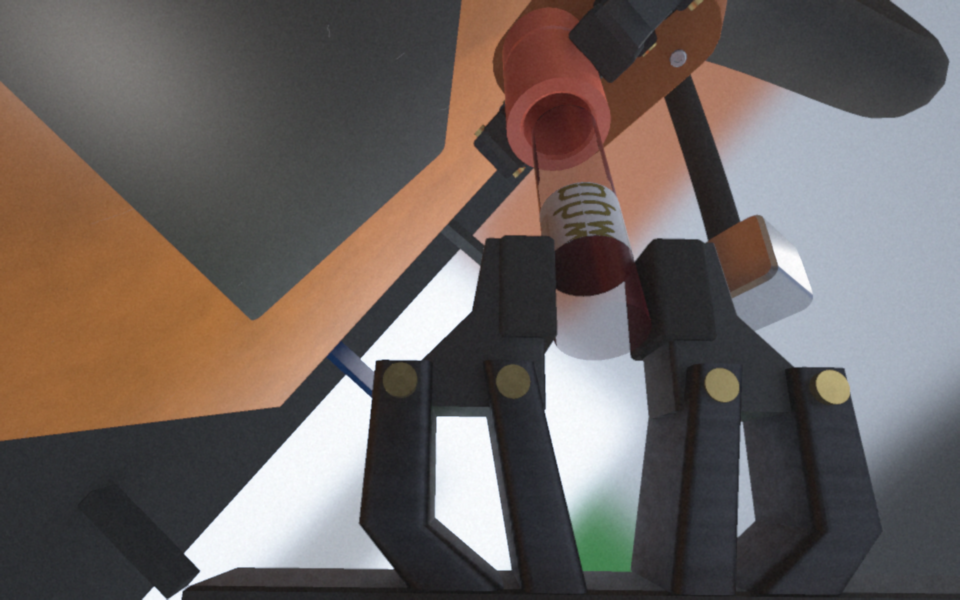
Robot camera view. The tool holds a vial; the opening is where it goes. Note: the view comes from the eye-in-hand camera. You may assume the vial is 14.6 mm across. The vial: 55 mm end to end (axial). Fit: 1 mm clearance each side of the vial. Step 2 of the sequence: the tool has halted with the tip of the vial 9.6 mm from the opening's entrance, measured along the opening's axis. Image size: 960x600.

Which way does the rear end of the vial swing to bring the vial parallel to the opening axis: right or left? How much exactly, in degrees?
0°

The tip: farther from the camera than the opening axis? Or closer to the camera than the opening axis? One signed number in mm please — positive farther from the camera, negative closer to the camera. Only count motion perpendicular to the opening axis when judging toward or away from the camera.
-4

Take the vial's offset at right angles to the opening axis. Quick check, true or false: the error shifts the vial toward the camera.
True

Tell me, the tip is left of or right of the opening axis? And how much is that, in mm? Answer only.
Right, 1 mm

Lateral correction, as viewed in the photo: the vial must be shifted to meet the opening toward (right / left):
Left
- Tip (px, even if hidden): (563, 133)
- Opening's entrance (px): (558, 127)
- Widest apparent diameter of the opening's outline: 71 px
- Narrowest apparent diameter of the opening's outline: 61 px
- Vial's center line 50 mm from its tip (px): (596, 307)
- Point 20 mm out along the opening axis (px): (567, 178)
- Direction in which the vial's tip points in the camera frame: [0.00, -0.76, 0.65]
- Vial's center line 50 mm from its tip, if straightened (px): (596, 307)
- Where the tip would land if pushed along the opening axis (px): (559, 110)
